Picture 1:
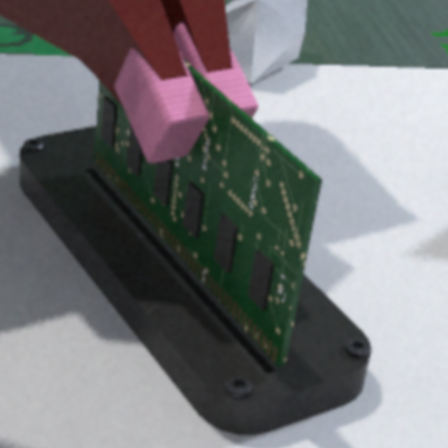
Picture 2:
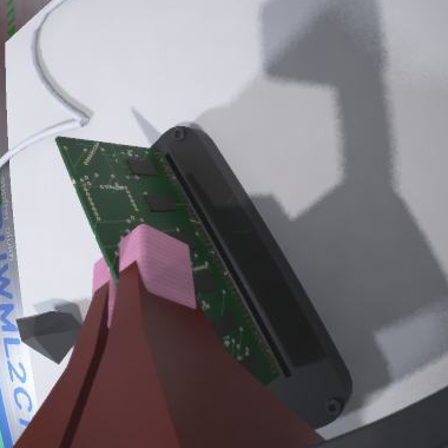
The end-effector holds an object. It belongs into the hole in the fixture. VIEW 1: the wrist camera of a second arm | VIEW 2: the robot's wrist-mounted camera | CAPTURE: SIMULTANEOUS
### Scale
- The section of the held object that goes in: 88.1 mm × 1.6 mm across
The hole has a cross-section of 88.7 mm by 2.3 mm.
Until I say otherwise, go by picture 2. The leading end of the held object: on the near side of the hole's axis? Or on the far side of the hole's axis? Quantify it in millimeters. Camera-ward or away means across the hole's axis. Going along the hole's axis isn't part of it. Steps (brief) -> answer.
Picture 2: leading end at (215, 255), hole at (225, 258)
Picture 1: leading end at (178, 252), hole at (169, 259)
Let g be the gap along the axis, d the offset away from picture 2's camera, and s the offset downward in picture 2
s ≈ -1.8 mm
In picture 2 it looks 2.9 mm out along the axis: 0.51 g + 0.86 d + 0.01 s = 2.9
In picture 1 it looks 1.6 mm out along the axis: 0.82 g + 0.11 d + 0.57 s = 1.6
Solving: g = 3.0 mm, d = 1.6 mm
=> far side, 1.6 mm
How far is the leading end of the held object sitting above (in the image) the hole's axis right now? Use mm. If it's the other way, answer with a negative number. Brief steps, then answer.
Leading end at (215, 255), hole at (225, 258)
Gap along the axis ≈ 3.1 mm
Pushed straight in, it lands at (220, 254)
Its miss has a component of 5.5 px toward the top of the picture
Scale that way ≈ 3.01 px/mm
Offset = 5.5 / 3.01 = 1.8 mm
=> 1.8
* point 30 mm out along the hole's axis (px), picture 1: (179, 147)
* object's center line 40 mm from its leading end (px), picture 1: (197, 97)
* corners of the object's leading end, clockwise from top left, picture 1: (97, 166), (102, 165), (279, 359), (272, 361)
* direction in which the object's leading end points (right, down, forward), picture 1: [-0.13, 0.81, 0.58]
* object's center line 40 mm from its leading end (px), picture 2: (127, 271)
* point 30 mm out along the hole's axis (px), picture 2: (169, 270)
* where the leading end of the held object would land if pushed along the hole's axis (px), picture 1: (177, 263)
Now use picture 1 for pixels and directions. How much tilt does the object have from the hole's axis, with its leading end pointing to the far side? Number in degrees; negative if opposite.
-1
